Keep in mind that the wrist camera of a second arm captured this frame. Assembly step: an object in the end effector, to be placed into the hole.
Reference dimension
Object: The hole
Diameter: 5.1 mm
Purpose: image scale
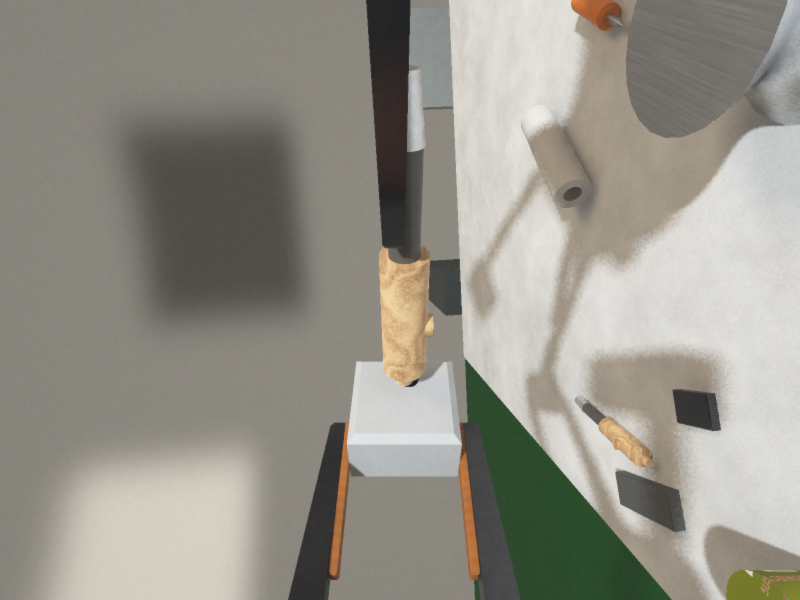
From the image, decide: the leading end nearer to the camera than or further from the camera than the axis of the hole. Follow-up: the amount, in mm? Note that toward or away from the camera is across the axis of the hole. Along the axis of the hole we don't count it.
Nearer, 0.1 mm

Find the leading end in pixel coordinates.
[404, 379]

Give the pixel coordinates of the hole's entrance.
[409, 379]

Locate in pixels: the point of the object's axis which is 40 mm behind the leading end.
[404, 254]

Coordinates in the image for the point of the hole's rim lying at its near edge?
[409, 387]

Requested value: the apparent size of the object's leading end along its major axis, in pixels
17 px

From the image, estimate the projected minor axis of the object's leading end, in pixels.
13 px

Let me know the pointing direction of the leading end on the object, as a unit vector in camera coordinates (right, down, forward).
[0.00, 0.79, 0.61]

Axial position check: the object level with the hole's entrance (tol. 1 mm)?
Yes

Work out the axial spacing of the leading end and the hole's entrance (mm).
0.2 mm

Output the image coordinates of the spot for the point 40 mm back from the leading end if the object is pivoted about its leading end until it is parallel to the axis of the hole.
[404, 254]

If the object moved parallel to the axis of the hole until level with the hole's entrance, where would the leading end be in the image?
[404, 380]

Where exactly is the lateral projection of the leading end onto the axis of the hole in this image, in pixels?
[409, 379]
